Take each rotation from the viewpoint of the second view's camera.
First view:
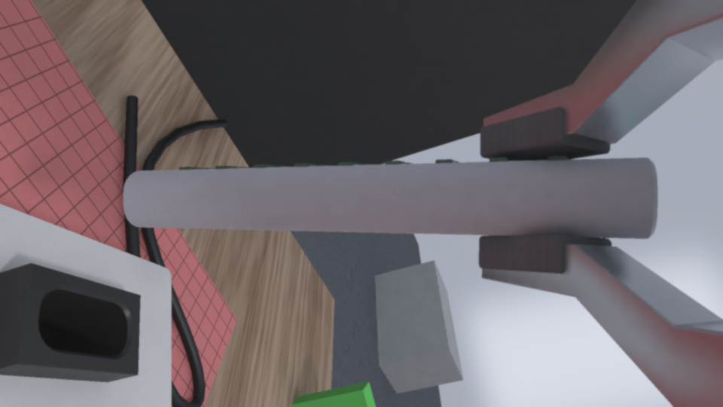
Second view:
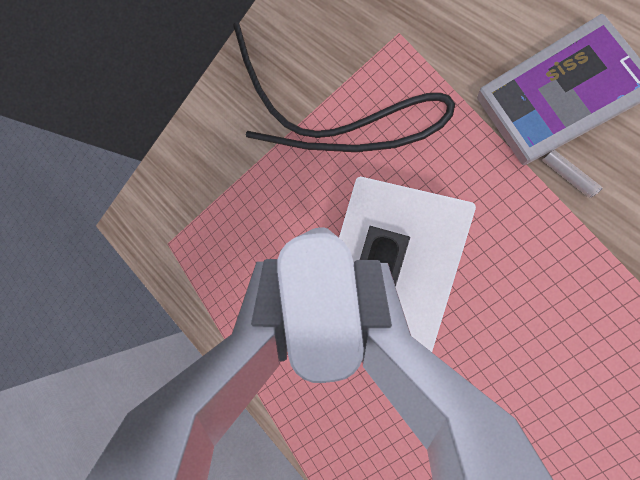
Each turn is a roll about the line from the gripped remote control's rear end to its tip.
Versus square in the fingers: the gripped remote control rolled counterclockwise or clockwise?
Counterclockwise
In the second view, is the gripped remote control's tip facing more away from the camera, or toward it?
Away
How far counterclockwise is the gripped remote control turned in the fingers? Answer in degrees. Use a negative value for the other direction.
7
